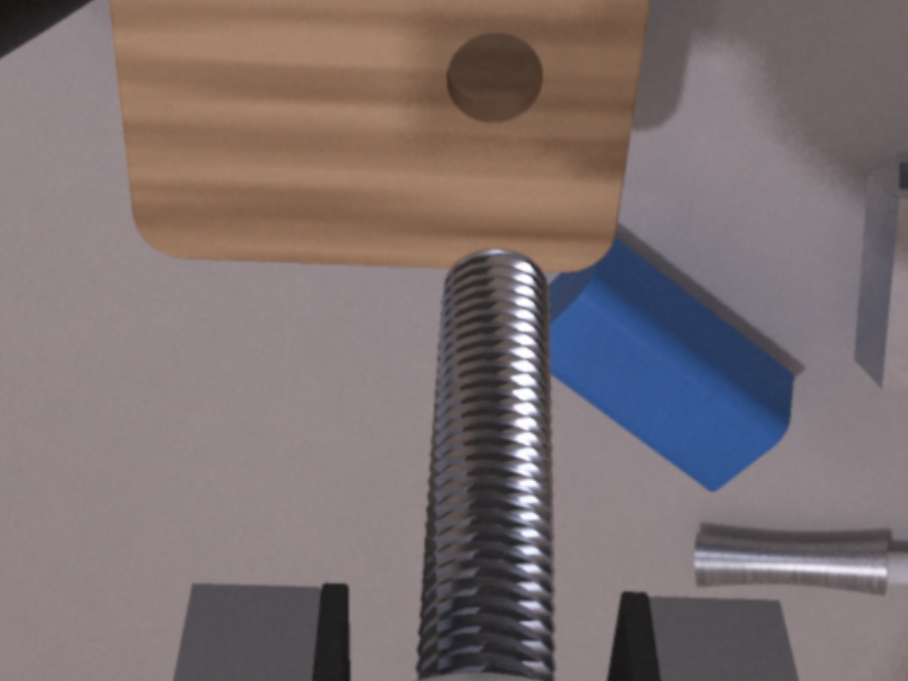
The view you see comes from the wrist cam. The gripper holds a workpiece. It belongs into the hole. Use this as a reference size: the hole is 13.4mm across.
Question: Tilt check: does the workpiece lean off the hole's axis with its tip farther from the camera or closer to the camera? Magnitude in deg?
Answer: Closer, 5 degrees

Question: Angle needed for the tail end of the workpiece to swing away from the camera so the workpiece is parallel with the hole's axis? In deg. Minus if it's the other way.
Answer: -5

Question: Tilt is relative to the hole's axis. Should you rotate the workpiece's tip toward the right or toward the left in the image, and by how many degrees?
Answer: Toward the left, 3°

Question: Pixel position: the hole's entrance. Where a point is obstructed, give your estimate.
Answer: [494, 78]

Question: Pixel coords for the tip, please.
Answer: [495, 288]

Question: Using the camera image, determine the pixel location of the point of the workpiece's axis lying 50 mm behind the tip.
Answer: [486, 657]

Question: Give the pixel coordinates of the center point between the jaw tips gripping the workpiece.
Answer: [479, 652]

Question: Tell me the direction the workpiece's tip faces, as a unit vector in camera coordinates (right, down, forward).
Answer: [0.06, -0.71, 0.70]

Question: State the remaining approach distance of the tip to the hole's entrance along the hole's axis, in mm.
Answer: 51.9 mm

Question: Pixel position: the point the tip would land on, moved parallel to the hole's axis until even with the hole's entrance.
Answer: [484, 81]

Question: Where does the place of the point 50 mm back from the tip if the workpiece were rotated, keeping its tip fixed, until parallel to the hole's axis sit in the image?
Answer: [513, 623]
